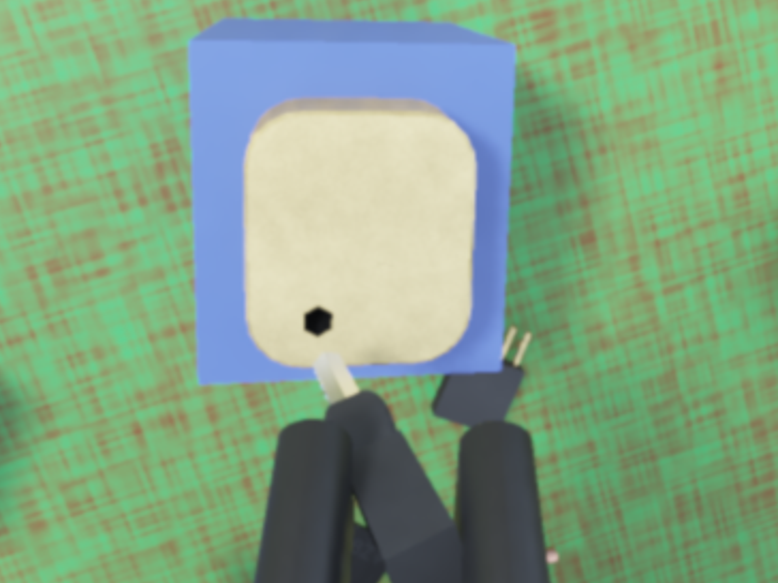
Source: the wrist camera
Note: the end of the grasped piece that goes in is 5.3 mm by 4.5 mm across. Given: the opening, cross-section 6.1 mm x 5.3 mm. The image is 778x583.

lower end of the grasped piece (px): (327, 364)
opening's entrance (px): (318, 321)
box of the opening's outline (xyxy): [303, 306, 332, 336]
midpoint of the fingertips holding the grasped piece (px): (404, 478)
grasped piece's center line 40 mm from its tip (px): (403, 516)
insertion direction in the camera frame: [-0.15, -0.20, 0.97]
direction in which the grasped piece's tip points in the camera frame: [-0.34, -0.23, 0.91]
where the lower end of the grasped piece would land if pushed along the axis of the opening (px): (325, 328)

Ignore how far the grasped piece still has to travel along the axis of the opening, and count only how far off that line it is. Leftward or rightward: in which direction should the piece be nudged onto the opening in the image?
Leftward

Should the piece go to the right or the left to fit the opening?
It should go to the left.

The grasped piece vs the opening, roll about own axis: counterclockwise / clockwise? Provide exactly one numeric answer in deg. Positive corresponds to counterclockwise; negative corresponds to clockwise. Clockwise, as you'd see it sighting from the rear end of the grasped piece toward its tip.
18

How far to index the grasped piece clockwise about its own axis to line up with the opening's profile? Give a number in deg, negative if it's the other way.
18

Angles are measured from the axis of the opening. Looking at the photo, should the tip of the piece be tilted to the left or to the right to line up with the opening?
To the right.

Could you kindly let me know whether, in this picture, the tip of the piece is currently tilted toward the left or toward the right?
The tip is tilted toward the left.

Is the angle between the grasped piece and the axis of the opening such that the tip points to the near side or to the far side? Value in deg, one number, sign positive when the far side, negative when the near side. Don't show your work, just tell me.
-3

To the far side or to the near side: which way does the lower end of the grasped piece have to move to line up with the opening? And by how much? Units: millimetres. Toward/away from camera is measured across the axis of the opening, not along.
near side, 1.4 mm

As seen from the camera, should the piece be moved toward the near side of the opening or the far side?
near
